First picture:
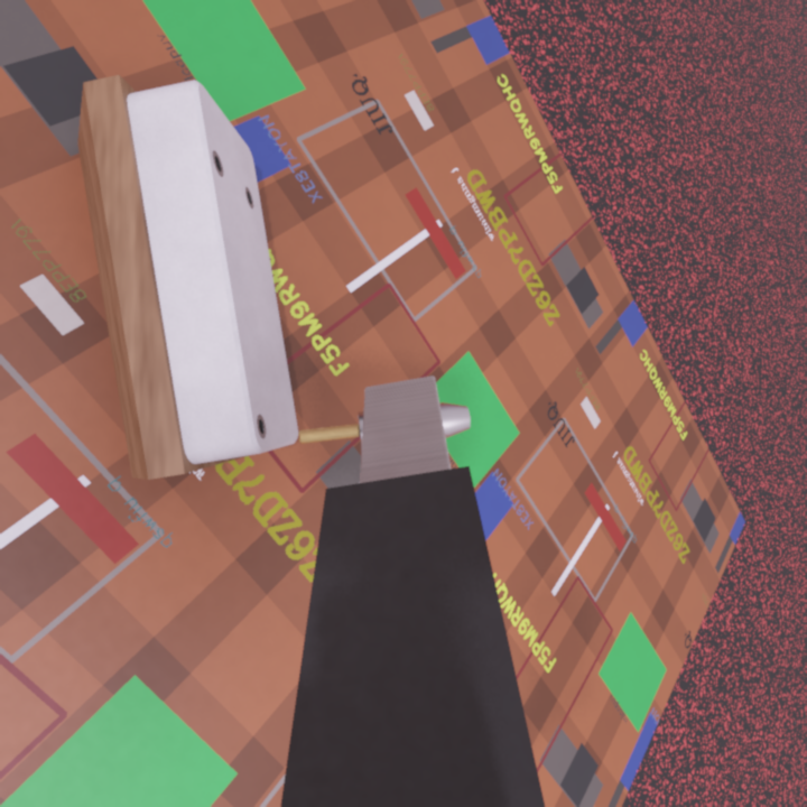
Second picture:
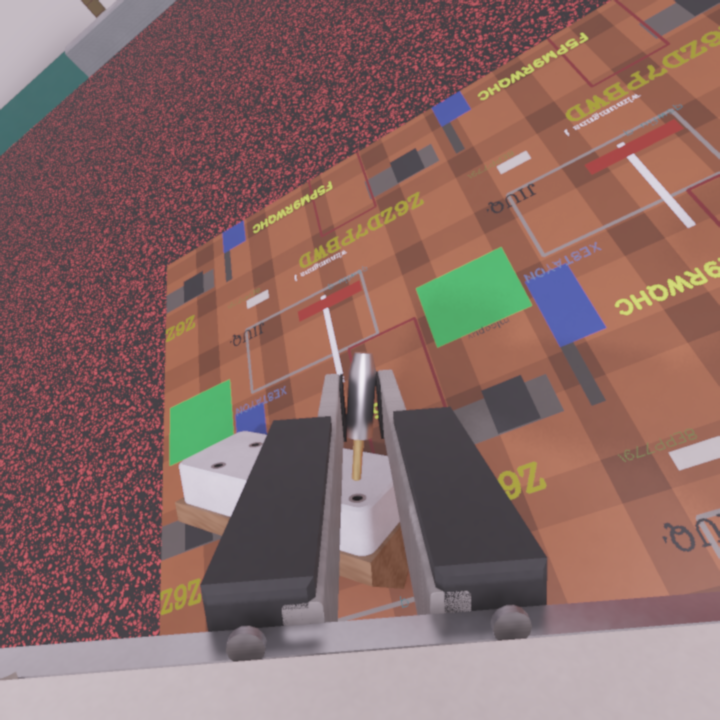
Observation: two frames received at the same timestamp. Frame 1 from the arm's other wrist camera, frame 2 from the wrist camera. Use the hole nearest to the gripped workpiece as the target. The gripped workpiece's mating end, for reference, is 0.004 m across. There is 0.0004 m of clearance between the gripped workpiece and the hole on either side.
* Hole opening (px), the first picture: (261, 426)
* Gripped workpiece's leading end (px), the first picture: (299, 437)
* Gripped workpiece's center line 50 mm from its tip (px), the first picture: (464, 417)
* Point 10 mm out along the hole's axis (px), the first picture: (292, 421)
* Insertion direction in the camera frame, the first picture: [-0.98, 0.16, 0.06]
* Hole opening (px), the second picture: (357, 498)
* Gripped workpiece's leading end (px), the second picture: (356, 479)
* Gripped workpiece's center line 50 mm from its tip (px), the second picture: (363, 355)
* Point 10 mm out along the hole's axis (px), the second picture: (355, 476)
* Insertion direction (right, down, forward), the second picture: [0.07, 0.97, 0.23]
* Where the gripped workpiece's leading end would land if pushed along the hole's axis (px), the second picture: (358, 509)
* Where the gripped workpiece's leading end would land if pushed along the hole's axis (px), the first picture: (255, 444)

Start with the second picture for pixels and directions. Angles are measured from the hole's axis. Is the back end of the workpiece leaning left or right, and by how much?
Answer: Right, 7.7°

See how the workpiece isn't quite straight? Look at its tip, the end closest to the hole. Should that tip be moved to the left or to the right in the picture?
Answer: Right

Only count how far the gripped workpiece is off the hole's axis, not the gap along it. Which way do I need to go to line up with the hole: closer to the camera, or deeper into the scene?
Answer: Deeper into the scene.

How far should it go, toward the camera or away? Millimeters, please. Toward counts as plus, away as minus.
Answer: -9 mm

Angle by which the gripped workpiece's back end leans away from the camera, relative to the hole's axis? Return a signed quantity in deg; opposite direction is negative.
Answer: 6.4

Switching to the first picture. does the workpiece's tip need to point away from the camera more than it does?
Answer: yes

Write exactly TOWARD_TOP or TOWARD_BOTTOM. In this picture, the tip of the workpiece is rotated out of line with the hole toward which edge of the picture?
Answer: TOWARD_TOP

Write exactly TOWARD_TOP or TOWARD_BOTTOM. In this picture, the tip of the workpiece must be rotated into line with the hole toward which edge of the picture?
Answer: TOWARD_BOTTOM

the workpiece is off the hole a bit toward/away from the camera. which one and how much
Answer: toward, 7 mm

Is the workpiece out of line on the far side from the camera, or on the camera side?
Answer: On the camera side, 7 mm.
